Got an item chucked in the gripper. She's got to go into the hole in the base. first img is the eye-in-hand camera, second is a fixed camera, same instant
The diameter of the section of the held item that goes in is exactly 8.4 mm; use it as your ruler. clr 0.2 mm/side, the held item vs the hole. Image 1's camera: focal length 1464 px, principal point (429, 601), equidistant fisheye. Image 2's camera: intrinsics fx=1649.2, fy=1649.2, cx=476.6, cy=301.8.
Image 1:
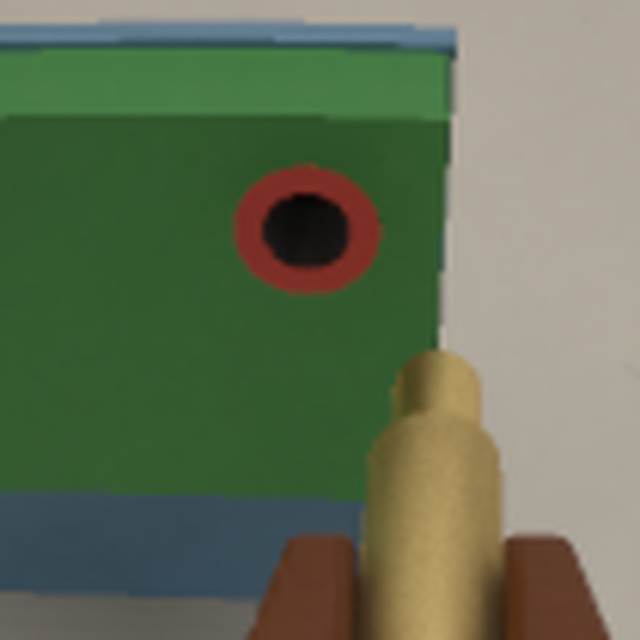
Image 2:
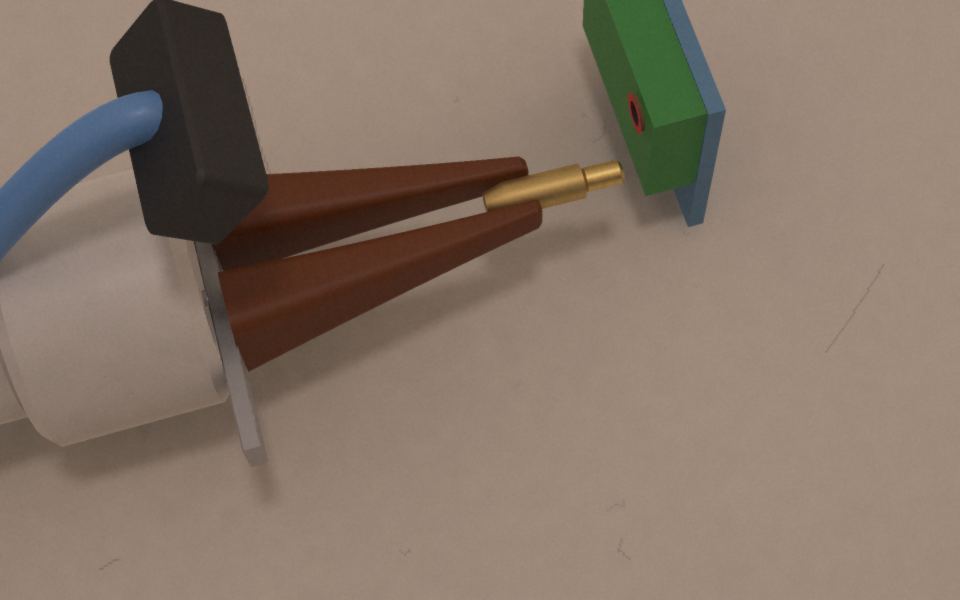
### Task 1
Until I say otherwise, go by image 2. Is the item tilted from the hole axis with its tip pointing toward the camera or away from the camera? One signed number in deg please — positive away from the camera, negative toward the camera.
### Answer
-1
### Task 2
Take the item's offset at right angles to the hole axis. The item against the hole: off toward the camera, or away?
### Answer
away
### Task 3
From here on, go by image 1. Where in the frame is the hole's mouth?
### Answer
(306, 231)
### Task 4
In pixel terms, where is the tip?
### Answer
(438, 379)
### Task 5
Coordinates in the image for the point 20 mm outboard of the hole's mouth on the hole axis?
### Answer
(290, 339)
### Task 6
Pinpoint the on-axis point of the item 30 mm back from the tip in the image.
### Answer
(430, 582)
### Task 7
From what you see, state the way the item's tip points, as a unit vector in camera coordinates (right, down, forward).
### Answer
[0.02, -0.68, 0.73]
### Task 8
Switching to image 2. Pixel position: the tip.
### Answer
(622, 170)
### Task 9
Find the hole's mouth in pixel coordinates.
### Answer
(634, 113)
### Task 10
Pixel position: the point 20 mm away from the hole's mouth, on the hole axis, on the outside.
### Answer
(576, 128)
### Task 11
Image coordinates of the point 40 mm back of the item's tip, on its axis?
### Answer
(506, 199)
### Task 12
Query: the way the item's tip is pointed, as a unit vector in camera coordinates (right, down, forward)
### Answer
[0.97, -0.24, 0.07]
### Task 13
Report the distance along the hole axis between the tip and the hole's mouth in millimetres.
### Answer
8.1 mm
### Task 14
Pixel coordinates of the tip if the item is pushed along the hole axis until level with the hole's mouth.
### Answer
(645, 164)
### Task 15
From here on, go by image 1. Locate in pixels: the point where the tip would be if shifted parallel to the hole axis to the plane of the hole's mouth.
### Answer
(437, 335)
